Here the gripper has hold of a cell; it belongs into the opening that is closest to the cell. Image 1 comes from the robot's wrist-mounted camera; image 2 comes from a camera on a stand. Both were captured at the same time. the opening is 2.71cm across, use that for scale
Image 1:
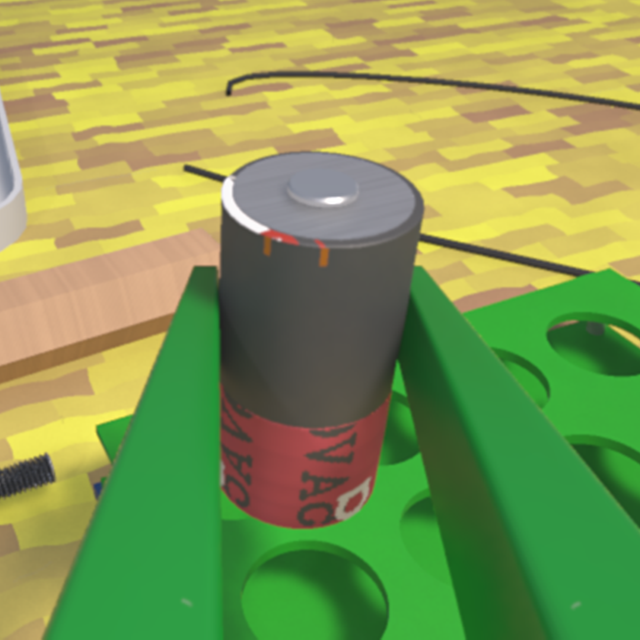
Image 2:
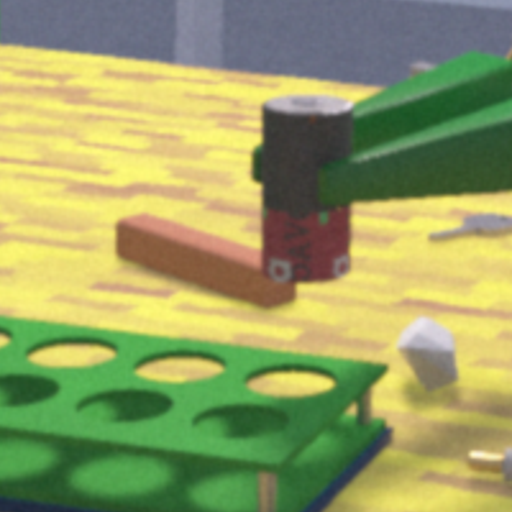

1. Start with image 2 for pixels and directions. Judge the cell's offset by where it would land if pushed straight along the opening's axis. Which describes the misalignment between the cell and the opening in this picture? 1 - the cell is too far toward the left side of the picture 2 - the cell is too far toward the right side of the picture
2
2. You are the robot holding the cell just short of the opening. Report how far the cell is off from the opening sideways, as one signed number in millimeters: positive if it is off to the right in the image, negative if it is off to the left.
+3.7 mm
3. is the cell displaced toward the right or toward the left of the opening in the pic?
toward the right
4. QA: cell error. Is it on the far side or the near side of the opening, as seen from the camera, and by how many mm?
Near side, 4.4 mm
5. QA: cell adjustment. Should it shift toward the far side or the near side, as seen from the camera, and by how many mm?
Far side, 4.4 mm
